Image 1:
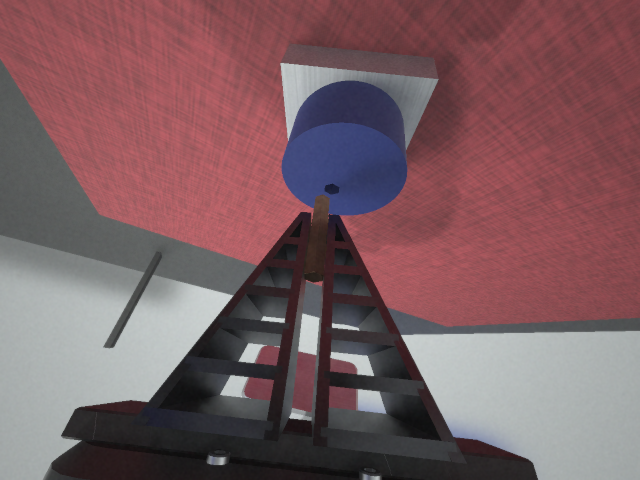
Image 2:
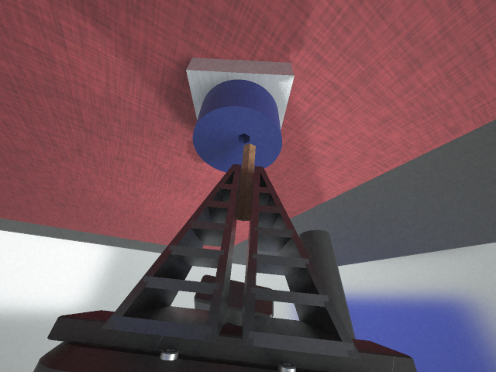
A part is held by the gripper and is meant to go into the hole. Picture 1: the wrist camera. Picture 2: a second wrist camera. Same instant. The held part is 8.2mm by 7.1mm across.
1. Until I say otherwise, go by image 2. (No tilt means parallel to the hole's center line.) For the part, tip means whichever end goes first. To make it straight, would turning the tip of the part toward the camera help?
No
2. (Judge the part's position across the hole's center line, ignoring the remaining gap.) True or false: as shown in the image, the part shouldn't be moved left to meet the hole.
False
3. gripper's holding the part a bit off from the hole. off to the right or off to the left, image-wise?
to the right
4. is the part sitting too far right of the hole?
yes
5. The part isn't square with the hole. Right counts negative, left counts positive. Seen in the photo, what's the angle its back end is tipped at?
3°
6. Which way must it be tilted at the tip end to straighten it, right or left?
left
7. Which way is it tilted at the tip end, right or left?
right
